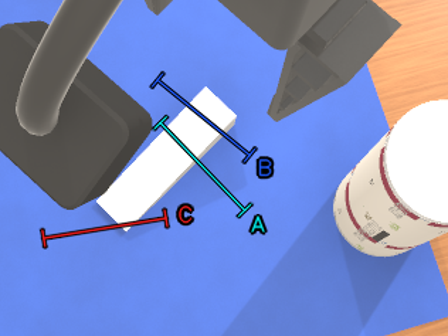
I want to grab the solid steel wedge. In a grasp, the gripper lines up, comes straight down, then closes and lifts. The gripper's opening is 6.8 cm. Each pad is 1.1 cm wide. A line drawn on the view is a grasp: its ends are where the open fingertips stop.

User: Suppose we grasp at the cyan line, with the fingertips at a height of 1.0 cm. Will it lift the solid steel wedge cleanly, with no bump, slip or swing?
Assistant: Yes
